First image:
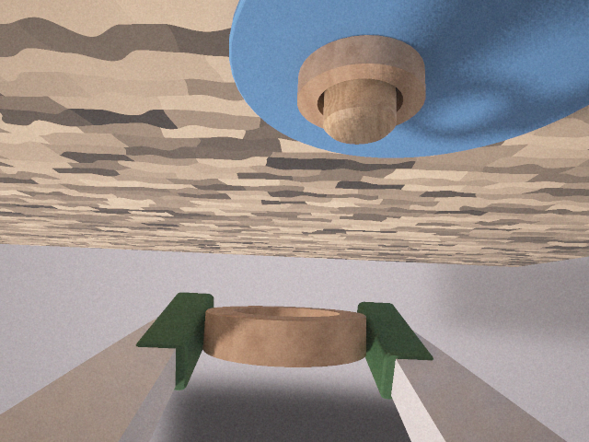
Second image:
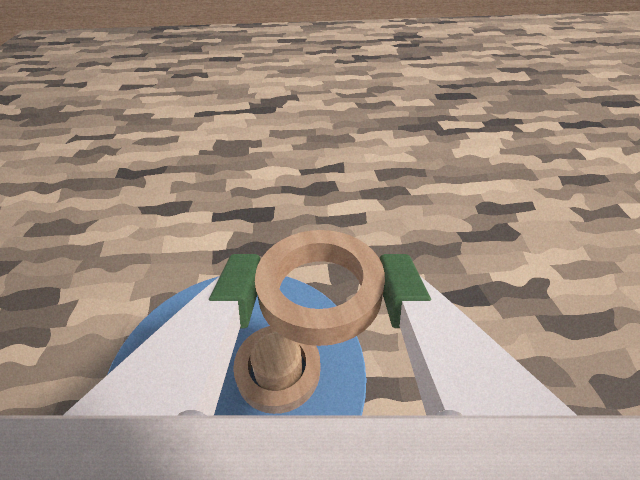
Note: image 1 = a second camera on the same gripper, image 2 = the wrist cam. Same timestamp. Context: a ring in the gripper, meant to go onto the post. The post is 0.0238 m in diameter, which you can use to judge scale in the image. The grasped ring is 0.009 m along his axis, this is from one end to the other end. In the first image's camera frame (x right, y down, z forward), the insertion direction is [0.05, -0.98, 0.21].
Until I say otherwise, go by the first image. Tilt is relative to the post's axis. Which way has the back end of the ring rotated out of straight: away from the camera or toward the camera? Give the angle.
Away from the camera, 2°

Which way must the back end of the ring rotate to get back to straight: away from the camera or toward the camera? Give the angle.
Toward the camera, 2°

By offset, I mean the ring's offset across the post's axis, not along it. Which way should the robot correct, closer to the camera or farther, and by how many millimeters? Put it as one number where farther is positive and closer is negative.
+11 mm

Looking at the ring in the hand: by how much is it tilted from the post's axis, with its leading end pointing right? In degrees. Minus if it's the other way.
-1

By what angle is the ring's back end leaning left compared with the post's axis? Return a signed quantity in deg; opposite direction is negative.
-1

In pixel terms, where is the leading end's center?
(286, 311)

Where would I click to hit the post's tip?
(358, 131)

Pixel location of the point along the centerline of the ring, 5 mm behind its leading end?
(285, 330)

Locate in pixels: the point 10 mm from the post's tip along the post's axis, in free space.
(358, 159)

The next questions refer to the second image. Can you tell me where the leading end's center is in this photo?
(320, 291)

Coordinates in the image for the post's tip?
(275, 352)

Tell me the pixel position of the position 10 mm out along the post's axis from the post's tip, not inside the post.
(273, 341)

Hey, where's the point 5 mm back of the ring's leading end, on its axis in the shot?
(319, 282)

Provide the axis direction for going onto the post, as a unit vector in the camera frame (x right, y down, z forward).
[0.00, 0.70, 0.71]

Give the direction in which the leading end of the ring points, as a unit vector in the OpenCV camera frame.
[0.02, 0.73, 0.69]

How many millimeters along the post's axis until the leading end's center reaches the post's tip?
58 mm

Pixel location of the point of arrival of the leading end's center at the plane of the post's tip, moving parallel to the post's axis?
(320, 369)

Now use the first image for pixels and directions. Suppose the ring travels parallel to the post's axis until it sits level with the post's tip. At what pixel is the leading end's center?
(297, 113)

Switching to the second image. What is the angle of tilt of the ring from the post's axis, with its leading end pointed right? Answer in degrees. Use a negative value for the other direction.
1
